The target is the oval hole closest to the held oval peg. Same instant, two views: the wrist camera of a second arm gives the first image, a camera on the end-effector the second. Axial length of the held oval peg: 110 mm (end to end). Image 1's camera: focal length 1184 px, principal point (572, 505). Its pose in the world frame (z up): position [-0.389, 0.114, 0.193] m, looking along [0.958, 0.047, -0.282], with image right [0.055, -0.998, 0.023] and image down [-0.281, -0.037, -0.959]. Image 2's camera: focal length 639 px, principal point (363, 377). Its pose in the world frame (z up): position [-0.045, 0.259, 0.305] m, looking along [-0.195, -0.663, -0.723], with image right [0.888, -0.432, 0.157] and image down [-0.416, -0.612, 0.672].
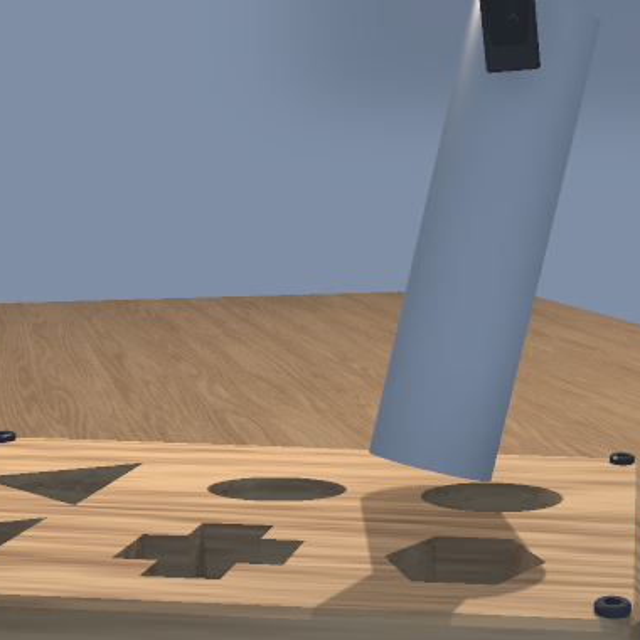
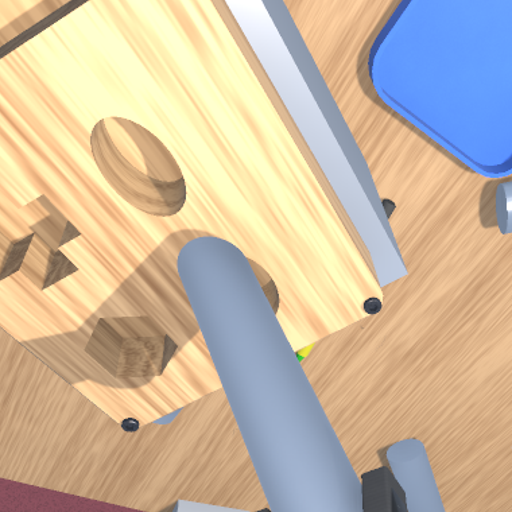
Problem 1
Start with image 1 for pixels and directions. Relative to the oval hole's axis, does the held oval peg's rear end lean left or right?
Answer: Right
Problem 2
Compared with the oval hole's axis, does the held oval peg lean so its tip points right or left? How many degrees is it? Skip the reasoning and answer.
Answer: Left, 13.5°
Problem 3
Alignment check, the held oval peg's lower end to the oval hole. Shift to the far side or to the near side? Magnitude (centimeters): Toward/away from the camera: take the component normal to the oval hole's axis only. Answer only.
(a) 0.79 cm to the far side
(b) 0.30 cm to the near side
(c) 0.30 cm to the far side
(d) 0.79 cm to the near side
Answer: b
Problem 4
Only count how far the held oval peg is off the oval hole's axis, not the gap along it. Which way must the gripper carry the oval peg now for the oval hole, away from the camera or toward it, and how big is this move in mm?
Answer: Toward the camera, 3.0 mm.
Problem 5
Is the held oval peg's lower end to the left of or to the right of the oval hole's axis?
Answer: Left
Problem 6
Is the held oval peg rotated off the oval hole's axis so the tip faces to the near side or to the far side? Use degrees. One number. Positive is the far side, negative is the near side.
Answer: -9.1
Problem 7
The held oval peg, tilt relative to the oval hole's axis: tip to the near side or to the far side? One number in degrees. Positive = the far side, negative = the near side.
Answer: -9.1
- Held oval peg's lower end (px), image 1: (430, 466)
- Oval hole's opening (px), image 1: (492, 496)
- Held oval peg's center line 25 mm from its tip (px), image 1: (453, 364)
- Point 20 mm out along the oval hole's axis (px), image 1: (492, 415)
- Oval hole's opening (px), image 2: (238, 292)
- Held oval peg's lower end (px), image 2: (215, 271)
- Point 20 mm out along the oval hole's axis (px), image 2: (239, 327)
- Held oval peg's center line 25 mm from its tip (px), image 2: (237, 319)
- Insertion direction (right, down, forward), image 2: [-0.16, -0.67, 0.72]
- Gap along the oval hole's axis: 0.68 cm
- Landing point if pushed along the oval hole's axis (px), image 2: (215, 260)
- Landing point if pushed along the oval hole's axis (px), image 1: (430, 493)
